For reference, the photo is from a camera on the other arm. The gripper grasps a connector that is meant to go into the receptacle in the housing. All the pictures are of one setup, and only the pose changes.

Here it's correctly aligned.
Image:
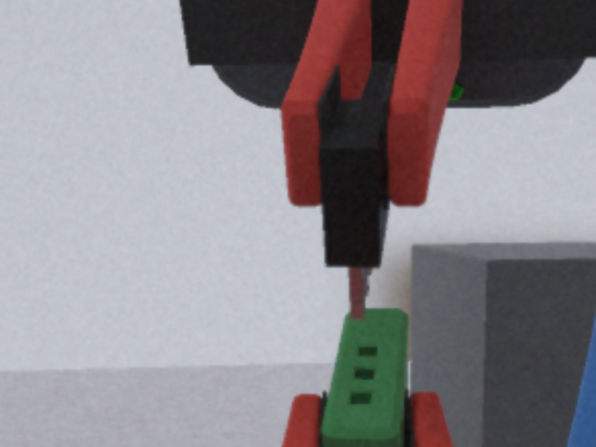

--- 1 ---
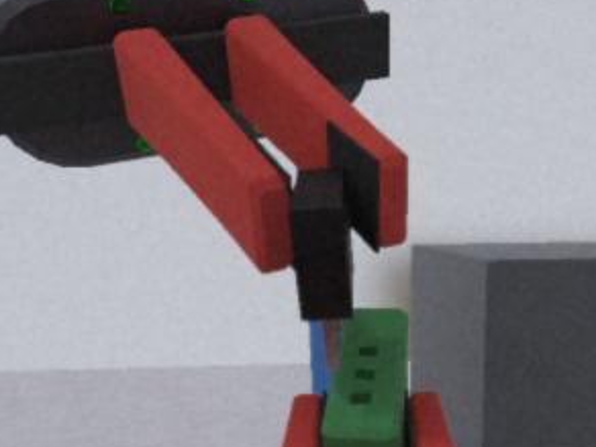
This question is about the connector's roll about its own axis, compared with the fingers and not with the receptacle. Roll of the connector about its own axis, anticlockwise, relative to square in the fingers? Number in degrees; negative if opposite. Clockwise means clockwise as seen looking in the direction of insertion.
-23
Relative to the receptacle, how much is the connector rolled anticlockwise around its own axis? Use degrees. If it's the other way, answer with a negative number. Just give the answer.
+6
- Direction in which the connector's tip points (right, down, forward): [0.08, 0.88, 0.47]

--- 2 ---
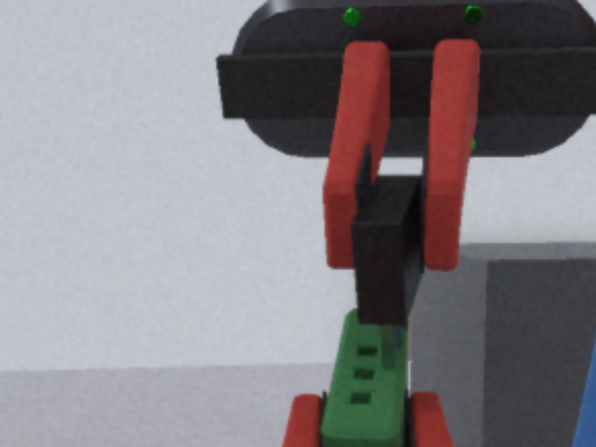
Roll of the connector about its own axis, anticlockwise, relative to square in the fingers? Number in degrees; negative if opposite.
-6
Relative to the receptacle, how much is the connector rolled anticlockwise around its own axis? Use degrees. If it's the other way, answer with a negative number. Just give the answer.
-6
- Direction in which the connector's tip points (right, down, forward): [0.08, 0.85, 0.53]

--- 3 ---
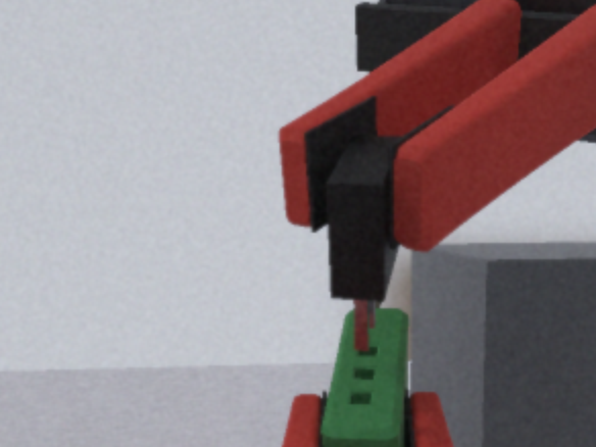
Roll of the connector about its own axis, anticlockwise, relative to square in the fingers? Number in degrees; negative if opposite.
+21
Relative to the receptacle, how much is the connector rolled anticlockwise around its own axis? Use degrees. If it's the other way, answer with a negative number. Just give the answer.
-3
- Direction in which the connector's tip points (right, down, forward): [0.03, 0.85, 0.53]

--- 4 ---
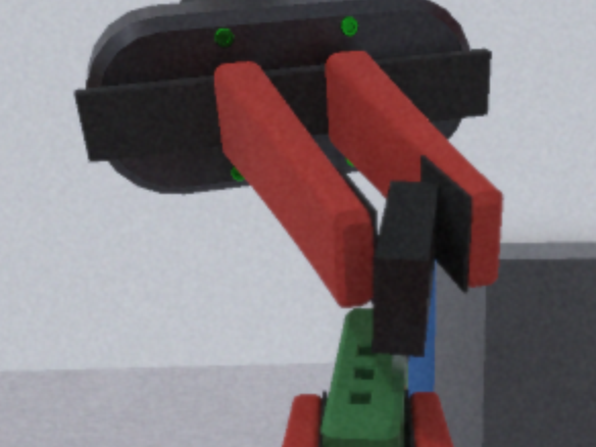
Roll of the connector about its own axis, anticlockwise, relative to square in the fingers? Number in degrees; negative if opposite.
-24
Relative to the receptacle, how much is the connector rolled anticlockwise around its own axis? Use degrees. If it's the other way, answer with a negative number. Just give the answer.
-3
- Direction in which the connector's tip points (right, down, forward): [0.02, 0.75, 0.66]

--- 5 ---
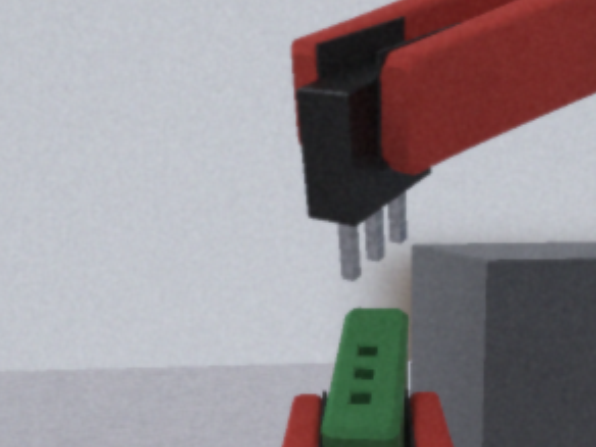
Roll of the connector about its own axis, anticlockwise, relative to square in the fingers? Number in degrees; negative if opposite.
+5
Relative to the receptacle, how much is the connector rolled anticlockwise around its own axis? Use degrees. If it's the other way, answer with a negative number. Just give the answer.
-26
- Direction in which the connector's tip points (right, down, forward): [0.07, 0.83, 0.55]

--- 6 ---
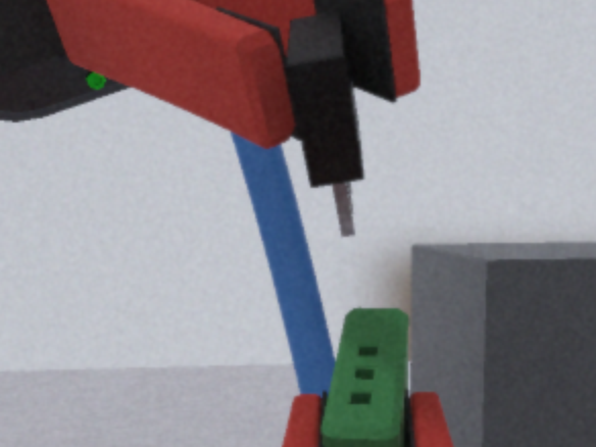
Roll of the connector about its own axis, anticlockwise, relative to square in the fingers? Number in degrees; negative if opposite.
-30
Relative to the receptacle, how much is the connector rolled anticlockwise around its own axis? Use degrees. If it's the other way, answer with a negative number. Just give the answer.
+7
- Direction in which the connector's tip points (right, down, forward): [0.16, 0.77, 0.61]

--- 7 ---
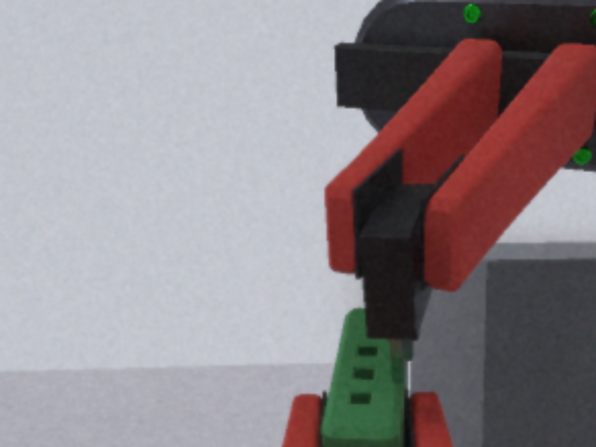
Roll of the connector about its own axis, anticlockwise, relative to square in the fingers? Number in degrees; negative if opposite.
+10
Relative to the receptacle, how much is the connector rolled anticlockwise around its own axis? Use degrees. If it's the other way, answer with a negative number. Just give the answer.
-8
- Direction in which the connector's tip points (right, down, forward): [0.09, 0.84, 0.53]
